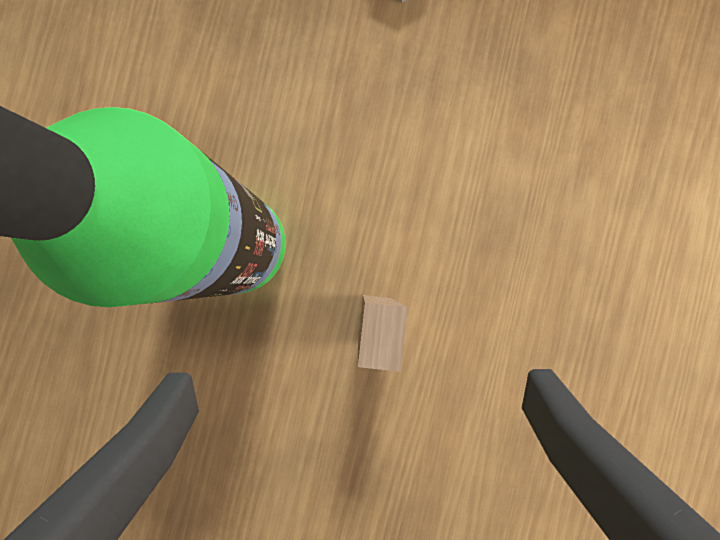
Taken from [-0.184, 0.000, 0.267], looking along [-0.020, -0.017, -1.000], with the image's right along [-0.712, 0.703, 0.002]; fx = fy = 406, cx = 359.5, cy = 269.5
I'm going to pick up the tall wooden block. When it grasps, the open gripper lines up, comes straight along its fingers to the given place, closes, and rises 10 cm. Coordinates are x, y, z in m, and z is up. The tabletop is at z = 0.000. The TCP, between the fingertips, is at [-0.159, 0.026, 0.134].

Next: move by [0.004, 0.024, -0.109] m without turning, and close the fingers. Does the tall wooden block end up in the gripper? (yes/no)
no

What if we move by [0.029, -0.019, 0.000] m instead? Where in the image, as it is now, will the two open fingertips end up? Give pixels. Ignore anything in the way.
[91, 416] and [421, 412]

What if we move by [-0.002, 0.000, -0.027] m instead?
[226, 371] and [499, 368]
